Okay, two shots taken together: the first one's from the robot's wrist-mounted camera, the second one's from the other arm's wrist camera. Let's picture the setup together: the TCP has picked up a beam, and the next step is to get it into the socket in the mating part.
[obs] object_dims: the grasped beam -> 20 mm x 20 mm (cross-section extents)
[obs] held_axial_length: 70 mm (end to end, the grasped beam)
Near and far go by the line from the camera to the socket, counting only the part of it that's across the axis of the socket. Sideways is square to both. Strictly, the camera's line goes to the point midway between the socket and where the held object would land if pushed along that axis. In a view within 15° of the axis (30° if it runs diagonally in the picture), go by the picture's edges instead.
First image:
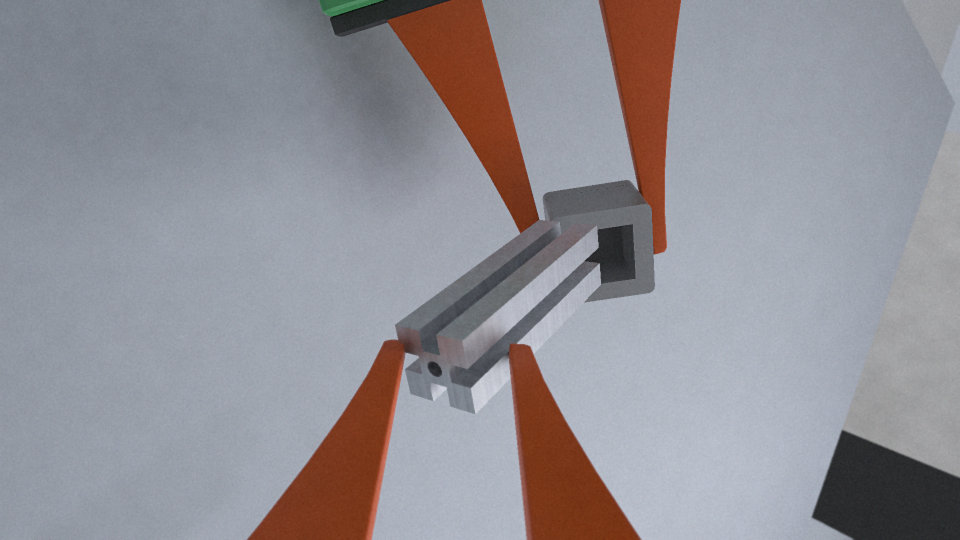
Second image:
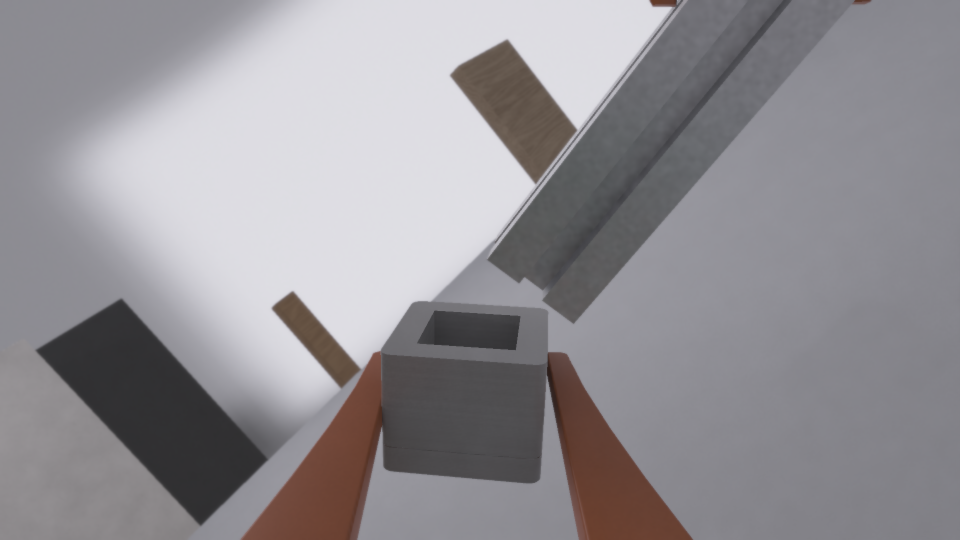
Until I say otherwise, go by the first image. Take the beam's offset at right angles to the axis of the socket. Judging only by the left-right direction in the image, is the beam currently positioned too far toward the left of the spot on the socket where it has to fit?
Yes
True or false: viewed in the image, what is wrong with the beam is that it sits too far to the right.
False
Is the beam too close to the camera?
Yes.
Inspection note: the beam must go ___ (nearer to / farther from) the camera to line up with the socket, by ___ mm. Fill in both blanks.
Farther from, 14.5 mm
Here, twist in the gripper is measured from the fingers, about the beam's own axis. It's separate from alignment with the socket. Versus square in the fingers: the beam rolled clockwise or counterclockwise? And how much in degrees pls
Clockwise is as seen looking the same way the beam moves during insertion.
counterclockwise, 13°
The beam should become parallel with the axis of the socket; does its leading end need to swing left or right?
left
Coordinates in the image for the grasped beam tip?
[569, 251]
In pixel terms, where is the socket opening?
[604, 256]
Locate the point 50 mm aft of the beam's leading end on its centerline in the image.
[482, 327]
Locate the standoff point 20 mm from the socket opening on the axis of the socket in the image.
[616, 282]
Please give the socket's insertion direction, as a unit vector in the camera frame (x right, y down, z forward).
[-0.01, -0.43, 0.90]
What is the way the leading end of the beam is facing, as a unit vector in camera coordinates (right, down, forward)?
[0.56, -0.41, 0.72]
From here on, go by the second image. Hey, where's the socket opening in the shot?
[471, 328]
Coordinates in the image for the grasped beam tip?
[533, 275]
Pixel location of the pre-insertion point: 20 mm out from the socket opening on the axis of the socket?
[474, 242]
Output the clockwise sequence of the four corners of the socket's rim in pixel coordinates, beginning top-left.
[434, 310], [520, 315], [515, 350], [416, 343]
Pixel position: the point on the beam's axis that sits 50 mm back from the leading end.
[708, 60]
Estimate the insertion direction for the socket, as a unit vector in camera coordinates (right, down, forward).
[-0.03, 0.96, 0.27]
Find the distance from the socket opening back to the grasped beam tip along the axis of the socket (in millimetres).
16.6 mm
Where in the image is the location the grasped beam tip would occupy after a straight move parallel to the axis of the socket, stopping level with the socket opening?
[529, 352]
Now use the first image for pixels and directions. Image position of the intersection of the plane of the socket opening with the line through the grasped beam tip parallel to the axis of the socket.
[562, 232]
